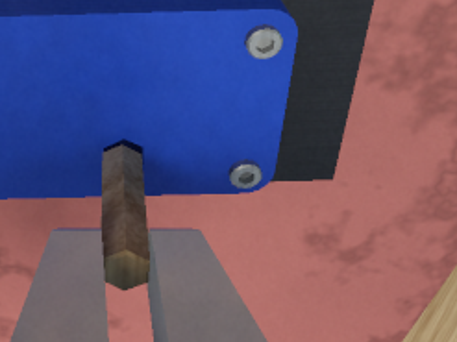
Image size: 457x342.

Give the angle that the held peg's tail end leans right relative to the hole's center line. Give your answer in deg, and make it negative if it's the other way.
-3
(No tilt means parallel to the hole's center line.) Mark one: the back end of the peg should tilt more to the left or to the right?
right
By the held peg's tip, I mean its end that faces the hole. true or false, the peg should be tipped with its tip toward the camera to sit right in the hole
true
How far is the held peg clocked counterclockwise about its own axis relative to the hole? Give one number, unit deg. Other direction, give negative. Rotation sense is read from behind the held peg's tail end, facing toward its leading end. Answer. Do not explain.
-2
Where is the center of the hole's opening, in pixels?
(123, 156)
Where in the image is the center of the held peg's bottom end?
(121, 161)
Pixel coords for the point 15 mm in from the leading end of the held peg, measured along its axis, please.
(123, 224)
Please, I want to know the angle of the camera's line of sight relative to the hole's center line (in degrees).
43
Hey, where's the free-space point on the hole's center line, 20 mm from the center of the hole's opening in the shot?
(134, 250)
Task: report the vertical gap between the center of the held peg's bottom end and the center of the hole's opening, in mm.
1.8
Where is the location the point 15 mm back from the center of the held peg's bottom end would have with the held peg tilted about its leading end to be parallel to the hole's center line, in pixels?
(129, 230)
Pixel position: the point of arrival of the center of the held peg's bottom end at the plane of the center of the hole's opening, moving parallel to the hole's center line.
(120, 154)
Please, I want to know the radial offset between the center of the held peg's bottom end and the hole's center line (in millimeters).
0.8
